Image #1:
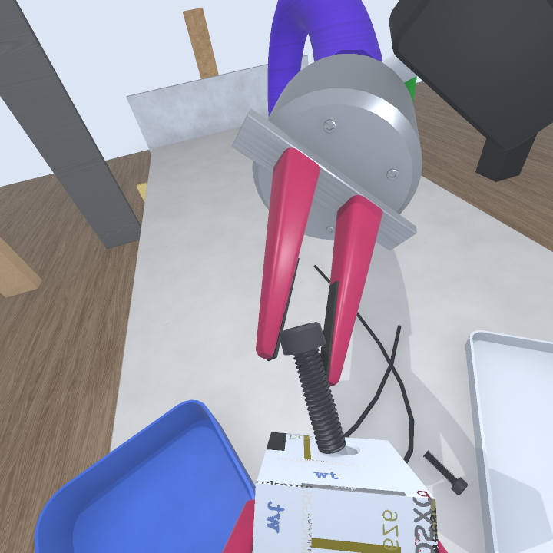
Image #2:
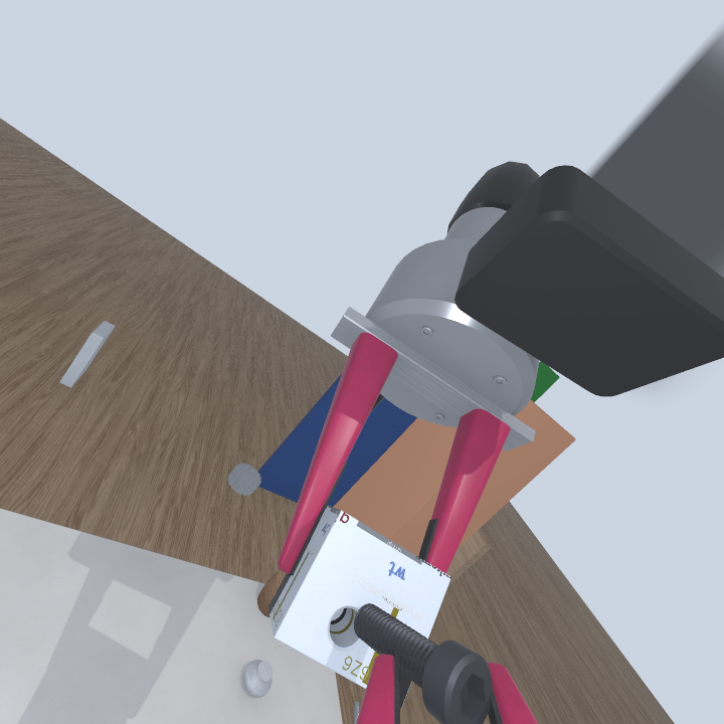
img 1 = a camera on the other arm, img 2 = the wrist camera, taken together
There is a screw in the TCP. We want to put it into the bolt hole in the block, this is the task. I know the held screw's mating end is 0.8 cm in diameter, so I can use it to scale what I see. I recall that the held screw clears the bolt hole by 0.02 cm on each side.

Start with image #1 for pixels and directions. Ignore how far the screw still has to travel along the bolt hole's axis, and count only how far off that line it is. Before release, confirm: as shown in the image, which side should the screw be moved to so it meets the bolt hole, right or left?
Right

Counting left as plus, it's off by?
3 mm

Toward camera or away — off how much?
4 mm toward the camera.

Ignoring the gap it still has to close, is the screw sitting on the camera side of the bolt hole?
Yes

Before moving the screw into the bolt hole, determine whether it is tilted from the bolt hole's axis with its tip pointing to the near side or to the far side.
Far side

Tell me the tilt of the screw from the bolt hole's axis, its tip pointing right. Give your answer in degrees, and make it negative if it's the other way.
16.8

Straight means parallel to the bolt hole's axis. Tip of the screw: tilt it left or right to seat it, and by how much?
Left by 16.8°
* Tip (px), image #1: (332, 446)
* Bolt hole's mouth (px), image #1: (342, 447)
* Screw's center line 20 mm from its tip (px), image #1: (311, 372)
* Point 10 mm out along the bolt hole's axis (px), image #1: (342, 409)
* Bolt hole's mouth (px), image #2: (346, 628)
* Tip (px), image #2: (366, 620)
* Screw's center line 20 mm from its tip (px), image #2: (421, 660)
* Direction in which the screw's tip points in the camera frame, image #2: [-0.55, 0.15, 0.82]
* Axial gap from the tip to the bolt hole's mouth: 1 mm
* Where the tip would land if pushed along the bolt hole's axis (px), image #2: (364, 618)
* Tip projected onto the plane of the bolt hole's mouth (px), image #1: (332, 452)

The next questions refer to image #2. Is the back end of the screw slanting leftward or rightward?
It slants rightward.

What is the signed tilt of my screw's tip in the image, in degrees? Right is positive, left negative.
-17.2°
